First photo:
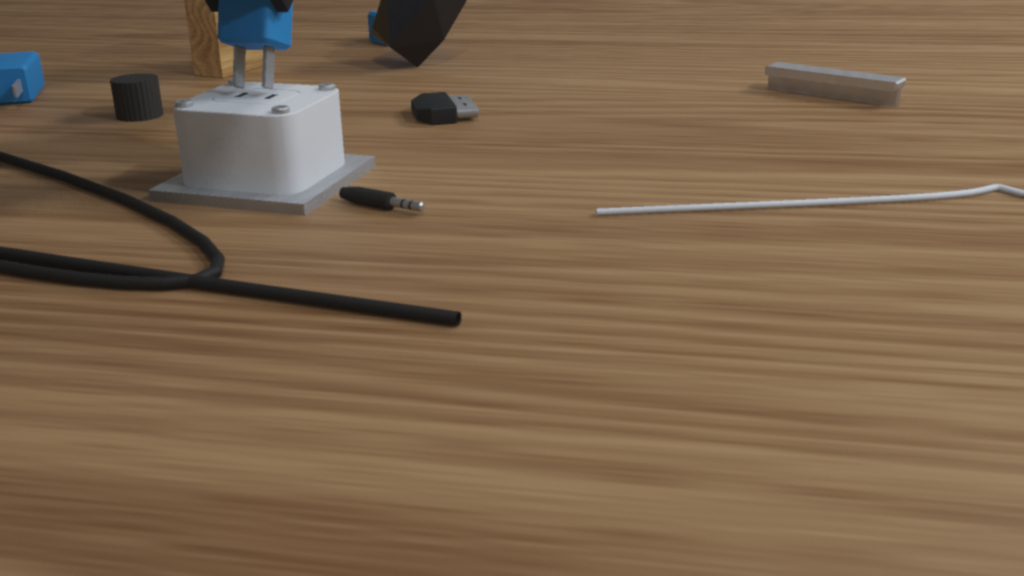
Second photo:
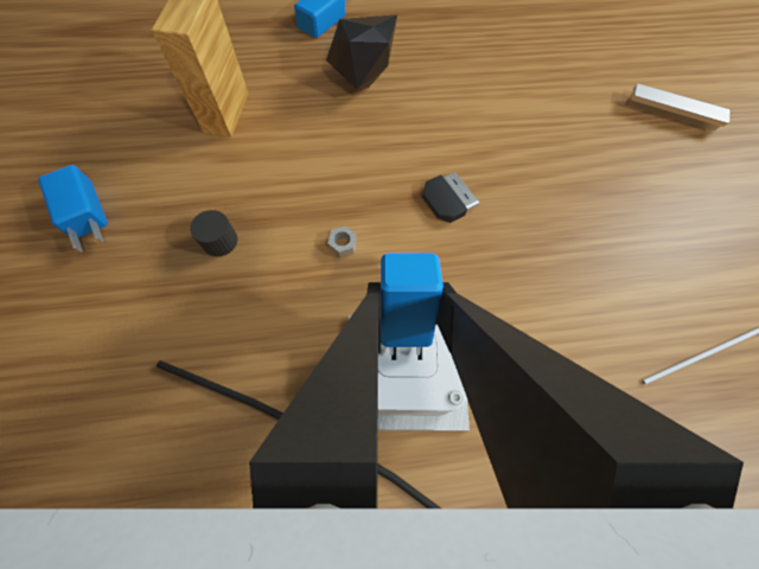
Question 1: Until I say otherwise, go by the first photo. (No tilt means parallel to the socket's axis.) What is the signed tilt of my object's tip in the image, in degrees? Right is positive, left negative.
-9°
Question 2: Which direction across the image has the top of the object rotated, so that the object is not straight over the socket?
Right
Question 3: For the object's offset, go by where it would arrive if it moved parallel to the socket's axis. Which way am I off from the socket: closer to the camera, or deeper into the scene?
Deeper into the scene.
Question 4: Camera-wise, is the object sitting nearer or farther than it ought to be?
farther
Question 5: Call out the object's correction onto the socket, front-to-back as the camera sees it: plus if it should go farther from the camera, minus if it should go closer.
-1.3 mm
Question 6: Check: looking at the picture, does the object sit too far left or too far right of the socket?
Too far left
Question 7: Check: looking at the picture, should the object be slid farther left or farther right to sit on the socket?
Farther right
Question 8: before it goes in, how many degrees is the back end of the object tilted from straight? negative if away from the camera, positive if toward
-18°
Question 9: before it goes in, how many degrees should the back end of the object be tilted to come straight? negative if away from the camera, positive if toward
+18°
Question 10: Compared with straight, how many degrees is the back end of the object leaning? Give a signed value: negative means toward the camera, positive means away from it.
+18°
